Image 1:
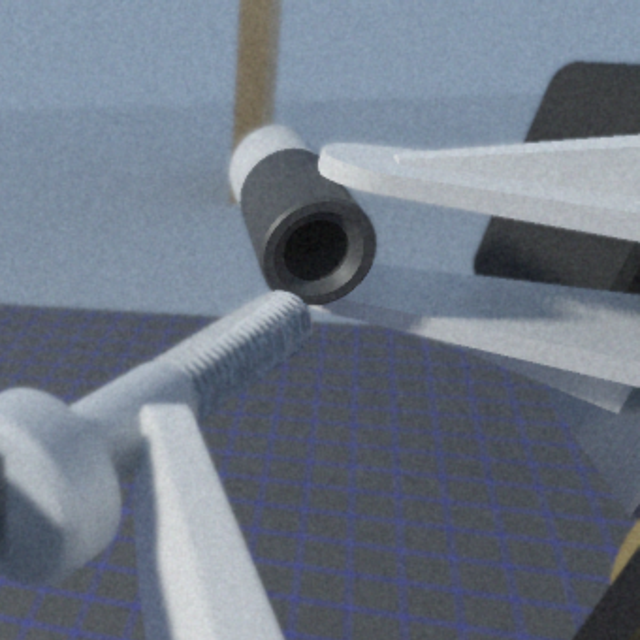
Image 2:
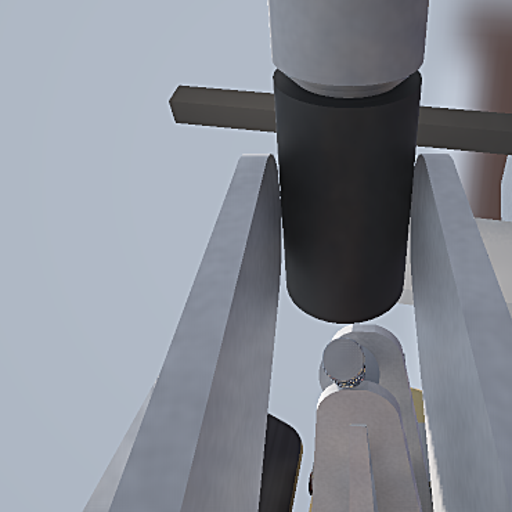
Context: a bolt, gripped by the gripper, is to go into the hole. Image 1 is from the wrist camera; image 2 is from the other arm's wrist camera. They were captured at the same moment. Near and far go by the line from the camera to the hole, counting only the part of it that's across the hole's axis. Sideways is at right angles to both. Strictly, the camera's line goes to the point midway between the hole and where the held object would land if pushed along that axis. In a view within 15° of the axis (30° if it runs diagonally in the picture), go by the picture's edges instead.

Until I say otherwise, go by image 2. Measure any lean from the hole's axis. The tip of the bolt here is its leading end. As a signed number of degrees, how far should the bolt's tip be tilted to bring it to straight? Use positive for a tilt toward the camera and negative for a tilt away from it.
-34°

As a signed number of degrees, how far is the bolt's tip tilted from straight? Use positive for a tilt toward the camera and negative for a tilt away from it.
+34°

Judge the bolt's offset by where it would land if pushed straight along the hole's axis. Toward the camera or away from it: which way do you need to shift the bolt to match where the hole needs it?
Toward

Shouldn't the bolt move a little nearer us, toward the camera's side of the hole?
Yes

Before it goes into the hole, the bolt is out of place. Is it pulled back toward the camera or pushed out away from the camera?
Pushed out

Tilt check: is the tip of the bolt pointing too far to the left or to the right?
left

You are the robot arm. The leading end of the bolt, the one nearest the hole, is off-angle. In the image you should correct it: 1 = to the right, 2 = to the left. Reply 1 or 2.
1

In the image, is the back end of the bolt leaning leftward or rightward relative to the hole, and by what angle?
Rightward, 2°
